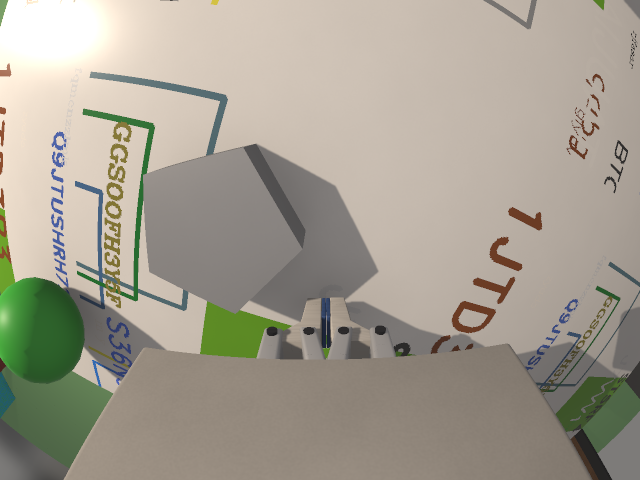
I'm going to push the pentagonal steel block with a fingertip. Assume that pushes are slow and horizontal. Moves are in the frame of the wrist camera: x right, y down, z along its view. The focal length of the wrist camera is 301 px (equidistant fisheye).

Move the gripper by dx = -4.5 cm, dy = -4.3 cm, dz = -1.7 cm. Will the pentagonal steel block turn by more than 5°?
No.

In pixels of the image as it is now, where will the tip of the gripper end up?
(227, 227)

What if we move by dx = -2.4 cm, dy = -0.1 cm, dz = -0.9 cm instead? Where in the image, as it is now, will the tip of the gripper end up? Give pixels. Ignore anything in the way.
(276, 316)
